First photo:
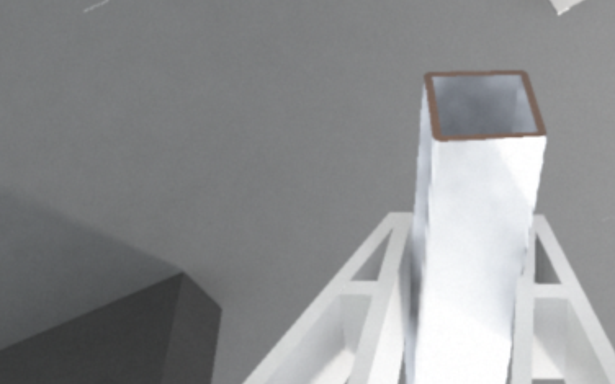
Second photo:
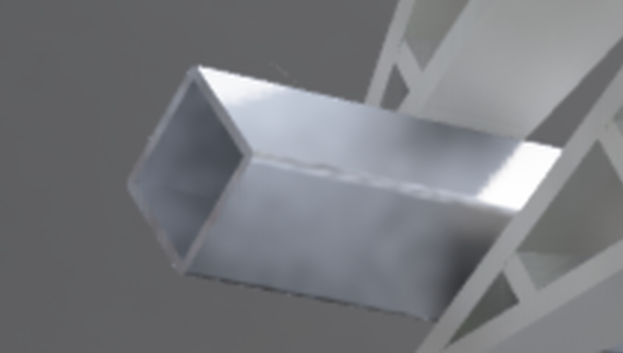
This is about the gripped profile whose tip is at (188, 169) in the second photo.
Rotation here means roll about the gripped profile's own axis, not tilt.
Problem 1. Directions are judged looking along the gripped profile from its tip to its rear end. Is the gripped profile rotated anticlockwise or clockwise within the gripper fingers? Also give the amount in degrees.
anticlockwise, 13°

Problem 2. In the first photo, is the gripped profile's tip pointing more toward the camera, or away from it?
toward

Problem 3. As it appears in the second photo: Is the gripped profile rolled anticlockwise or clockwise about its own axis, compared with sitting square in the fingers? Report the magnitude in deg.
anticlockwise, 13°
